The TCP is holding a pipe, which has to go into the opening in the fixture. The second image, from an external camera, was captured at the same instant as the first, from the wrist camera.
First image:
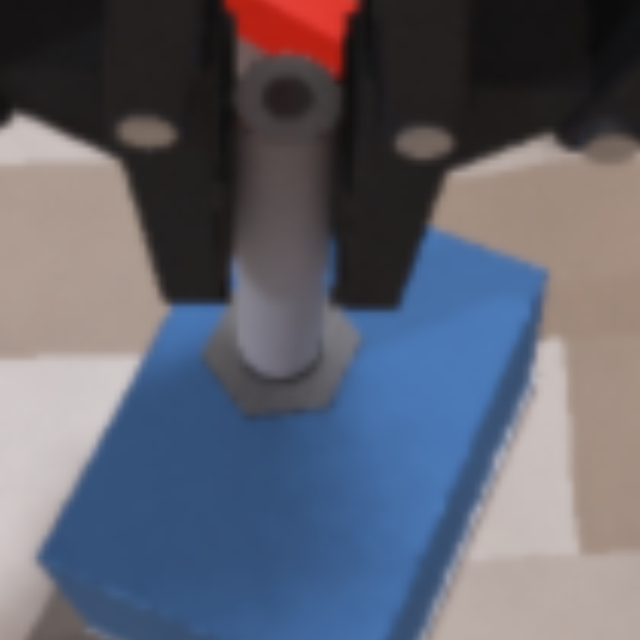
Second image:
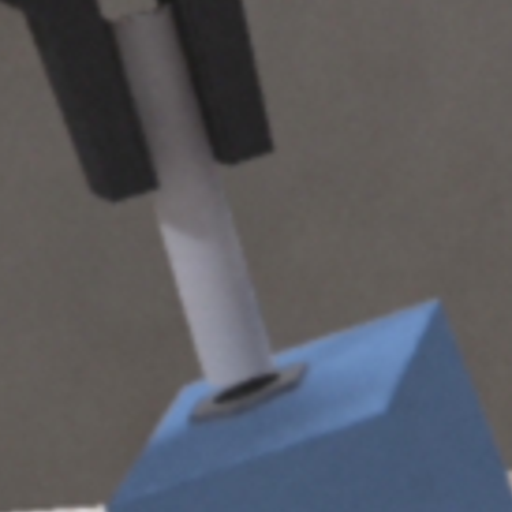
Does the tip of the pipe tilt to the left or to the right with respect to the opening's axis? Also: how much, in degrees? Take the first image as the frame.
6 degrees left

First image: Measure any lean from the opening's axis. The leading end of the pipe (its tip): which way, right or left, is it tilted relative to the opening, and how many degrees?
Left, 6°

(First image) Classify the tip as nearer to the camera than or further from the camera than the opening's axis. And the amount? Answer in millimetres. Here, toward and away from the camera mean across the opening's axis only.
0.1 mm nearer

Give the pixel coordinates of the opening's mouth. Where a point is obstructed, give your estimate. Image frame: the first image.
(281, 345)

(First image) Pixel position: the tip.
(279, 338)

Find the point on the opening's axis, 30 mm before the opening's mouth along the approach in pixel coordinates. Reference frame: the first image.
(256, 232)

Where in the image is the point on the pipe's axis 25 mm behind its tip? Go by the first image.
(282, 244)

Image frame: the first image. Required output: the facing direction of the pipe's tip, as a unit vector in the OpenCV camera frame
[-0.06, 0.44, 0.89]

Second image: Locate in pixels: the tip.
(240, 374)

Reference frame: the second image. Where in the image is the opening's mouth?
(246, 388)

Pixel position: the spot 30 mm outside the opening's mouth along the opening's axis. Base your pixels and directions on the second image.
(168, 198)

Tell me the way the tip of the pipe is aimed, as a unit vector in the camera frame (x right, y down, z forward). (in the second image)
[0.28, 0.93, 0.25]

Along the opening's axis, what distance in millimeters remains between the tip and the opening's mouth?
2.2 mm

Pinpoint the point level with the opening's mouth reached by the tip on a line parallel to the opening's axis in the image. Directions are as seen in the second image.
(246, 388)

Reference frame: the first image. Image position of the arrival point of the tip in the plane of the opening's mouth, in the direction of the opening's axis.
(281, 345)
